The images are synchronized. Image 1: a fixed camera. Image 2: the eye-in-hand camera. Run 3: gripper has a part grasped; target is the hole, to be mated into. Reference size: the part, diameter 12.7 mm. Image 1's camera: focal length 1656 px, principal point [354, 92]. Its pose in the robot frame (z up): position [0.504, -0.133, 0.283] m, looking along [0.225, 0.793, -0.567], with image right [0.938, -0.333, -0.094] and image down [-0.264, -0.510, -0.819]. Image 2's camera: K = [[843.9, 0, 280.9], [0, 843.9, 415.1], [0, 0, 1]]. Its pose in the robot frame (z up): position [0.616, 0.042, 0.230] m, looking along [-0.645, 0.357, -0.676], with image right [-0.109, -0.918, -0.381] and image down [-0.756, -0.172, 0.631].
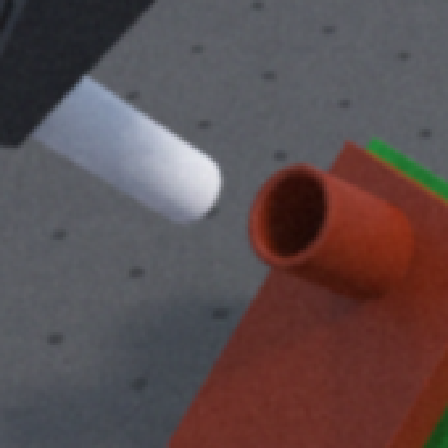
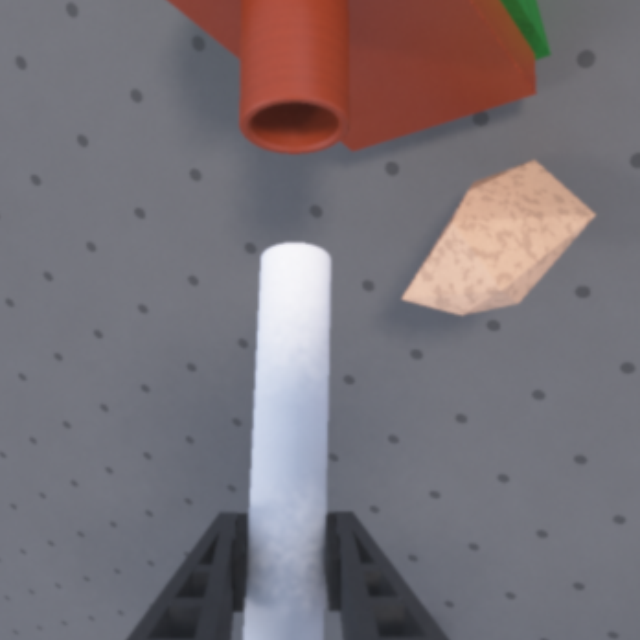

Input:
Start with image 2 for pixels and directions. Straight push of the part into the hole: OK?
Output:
Not yet. Swing the part's back end 7° to the far side, pivoting on its tip. Shift the part 4 mm to the near side. Then push it straight in.
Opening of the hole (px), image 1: [288, 215]
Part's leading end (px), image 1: [189, 189]
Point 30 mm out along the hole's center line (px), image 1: [182, 167]
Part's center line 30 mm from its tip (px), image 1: [84, 122]
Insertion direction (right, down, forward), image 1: [0.58, 0.33, 0.74]
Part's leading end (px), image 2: [296, 260]
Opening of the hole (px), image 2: [294, 128]
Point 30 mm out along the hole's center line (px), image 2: [294, 284]
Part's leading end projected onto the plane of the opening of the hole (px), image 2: [296, 138]
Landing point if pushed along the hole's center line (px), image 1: [274, 225]
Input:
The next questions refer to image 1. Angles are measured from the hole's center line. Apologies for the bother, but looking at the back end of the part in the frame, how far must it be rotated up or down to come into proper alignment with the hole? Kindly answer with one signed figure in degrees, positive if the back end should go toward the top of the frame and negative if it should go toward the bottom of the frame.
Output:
-6°
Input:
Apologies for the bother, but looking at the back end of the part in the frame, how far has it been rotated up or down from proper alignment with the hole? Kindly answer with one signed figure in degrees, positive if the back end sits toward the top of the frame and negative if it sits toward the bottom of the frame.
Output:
+6°
